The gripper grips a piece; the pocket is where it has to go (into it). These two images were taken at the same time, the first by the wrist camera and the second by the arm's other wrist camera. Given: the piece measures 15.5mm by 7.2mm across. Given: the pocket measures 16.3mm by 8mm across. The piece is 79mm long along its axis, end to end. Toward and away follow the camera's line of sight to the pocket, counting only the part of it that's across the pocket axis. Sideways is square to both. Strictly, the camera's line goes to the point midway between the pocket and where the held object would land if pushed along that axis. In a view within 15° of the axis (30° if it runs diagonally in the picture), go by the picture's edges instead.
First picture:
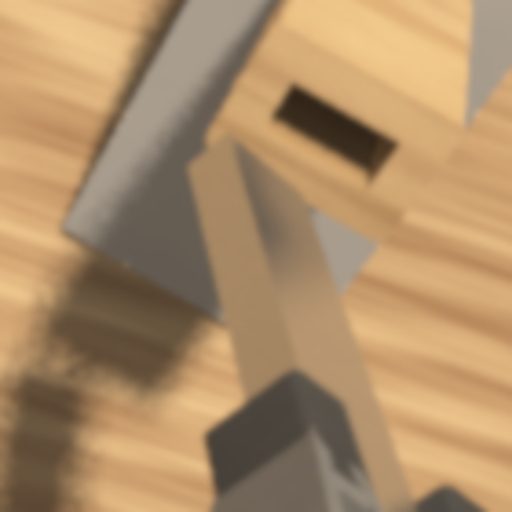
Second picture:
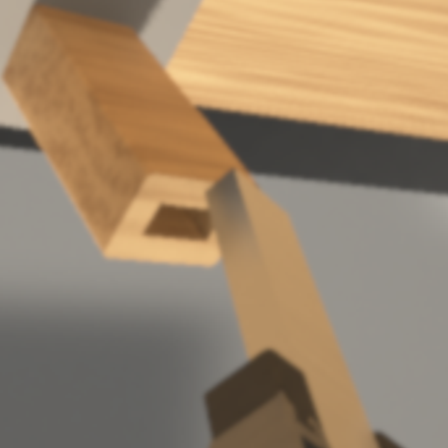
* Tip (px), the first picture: (245, 179)
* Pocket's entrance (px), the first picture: (330, 136)
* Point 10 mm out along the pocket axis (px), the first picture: (321, 164)
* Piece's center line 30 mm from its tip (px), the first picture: (288, 320)
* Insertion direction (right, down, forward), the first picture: [0.32, -0.46, 0.83]
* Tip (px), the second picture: (246, 202)
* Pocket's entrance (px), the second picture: (184, 223)
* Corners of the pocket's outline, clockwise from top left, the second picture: (160, 203), (226, 211), (206, 242), (141, 235)
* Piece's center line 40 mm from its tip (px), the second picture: (292, 343)
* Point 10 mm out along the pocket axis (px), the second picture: (207, 257)
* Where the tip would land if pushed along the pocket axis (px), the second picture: (234, 187)
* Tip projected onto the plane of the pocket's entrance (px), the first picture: (250, 167)
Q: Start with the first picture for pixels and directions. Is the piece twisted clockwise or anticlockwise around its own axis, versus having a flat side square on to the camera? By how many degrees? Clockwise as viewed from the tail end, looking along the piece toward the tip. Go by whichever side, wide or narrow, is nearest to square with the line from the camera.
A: Anticlockwise, 27.6°
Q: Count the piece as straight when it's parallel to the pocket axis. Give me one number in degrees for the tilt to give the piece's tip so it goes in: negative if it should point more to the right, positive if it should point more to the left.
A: -21.3°
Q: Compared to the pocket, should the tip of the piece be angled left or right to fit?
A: Right.
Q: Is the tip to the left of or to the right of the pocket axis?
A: Left
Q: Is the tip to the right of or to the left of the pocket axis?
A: Left
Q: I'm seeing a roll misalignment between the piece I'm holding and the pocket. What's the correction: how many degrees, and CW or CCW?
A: 18.8° CCW
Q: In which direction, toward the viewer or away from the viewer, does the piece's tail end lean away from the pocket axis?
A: Away
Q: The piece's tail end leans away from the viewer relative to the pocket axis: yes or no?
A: Yes
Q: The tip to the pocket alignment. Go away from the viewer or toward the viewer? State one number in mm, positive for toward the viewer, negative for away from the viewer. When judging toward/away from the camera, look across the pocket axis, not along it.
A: 8
